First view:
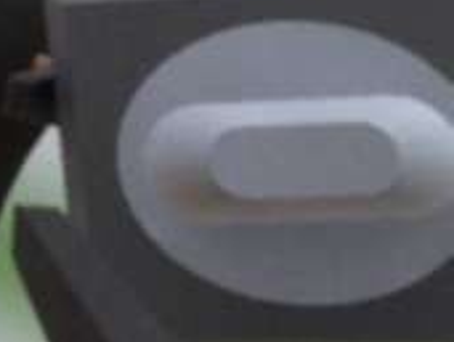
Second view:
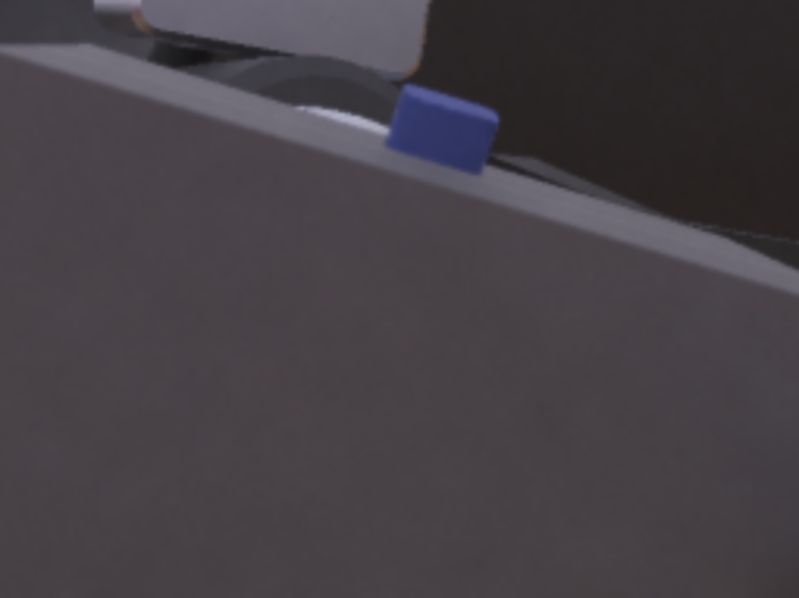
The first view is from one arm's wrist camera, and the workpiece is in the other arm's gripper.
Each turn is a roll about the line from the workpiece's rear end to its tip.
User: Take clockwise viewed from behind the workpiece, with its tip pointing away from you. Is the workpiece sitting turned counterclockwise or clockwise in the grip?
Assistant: clockwise

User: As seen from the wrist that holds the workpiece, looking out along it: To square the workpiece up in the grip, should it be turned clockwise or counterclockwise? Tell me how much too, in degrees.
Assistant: counterclockwise, 15.2°

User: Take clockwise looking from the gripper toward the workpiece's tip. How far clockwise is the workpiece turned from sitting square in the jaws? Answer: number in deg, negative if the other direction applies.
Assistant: +15.2

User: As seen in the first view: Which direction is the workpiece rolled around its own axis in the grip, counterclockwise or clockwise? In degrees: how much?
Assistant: counterclockwise, 15.2°
